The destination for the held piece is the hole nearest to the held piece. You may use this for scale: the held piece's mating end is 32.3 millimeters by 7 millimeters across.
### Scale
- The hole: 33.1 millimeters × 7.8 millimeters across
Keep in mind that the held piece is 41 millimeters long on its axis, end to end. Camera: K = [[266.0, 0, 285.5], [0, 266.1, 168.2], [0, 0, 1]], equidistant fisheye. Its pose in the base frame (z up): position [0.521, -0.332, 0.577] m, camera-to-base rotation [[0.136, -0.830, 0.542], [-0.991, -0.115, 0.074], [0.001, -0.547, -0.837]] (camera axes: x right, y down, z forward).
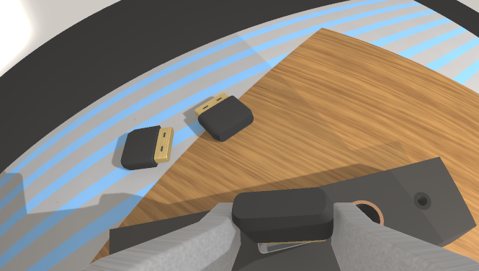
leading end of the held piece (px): [293, 236]
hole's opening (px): [291, 238]
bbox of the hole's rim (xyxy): [258, 225, 324, 252]
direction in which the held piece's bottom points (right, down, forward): [0.16, 0.51, 0.85]
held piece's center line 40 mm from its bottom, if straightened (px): [296, 200]
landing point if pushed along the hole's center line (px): [293, 238]
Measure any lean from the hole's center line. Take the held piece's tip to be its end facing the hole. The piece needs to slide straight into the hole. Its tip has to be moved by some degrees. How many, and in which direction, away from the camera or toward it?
3 degrees, toward the camera.
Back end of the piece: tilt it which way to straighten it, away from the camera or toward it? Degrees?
Away from the camera, 3°
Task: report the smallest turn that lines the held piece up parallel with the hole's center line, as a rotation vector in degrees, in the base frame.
[9, 3, 0]
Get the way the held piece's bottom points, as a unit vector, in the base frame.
[0.06, -0.15, -0.99]
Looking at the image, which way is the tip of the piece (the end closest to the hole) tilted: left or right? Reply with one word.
right
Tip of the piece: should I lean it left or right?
Left.
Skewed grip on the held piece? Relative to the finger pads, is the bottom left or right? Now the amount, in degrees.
right, 9°
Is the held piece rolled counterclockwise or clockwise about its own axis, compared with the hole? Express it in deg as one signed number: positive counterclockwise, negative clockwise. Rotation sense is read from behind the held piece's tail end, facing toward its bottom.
-14
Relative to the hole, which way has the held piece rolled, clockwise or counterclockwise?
clockwise
